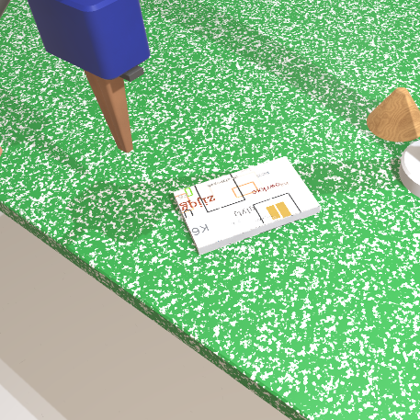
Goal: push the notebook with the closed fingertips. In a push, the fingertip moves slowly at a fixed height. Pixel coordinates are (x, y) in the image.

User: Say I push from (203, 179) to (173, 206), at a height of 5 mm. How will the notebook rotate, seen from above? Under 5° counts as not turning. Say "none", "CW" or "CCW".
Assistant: CCW
